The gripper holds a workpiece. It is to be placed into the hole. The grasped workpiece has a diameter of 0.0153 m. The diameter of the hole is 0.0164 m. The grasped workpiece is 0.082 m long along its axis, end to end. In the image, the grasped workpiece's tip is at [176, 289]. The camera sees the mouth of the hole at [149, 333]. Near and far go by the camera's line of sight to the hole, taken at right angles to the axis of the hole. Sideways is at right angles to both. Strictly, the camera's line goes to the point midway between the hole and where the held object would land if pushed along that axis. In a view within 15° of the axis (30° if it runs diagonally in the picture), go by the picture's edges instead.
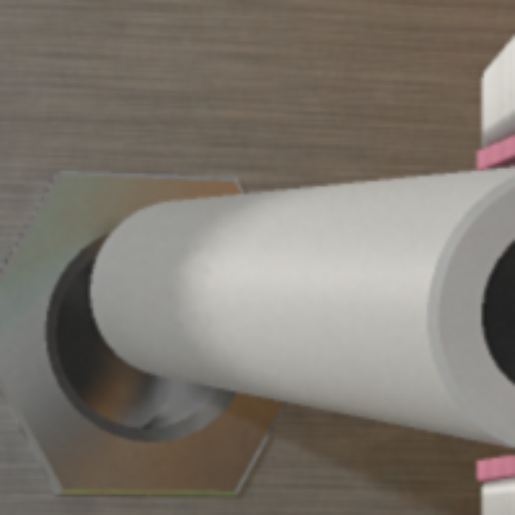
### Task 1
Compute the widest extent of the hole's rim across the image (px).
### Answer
186 px
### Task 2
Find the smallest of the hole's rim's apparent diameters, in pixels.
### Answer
175 px
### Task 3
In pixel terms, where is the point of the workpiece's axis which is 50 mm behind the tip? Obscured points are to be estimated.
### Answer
[366, 299]
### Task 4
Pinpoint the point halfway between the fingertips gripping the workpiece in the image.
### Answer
[511, 317]
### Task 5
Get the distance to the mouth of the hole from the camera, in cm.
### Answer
20.9 cm
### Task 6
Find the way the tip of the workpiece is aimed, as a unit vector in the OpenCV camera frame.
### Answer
[-0.09, -0.17, 0.98]
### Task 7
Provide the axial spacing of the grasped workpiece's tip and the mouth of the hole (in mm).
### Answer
2.7 mm
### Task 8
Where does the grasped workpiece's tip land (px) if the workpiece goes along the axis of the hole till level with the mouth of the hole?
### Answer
[165, 294]
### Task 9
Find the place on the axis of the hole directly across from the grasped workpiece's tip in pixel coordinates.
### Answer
[160, 329]
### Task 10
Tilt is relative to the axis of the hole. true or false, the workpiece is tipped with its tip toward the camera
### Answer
false
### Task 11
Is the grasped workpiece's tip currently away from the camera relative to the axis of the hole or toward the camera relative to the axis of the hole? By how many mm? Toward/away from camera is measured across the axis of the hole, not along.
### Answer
away, 2.8 mm
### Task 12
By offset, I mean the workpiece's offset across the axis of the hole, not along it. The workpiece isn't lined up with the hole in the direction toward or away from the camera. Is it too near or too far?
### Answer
Too far
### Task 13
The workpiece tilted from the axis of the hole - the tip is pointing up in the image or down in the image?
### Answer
up
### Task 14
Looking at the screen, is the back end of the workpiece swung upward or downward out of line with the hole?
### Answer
downward
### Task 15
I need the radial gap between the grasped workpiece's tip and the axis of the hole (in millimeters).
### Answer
3.9 mm
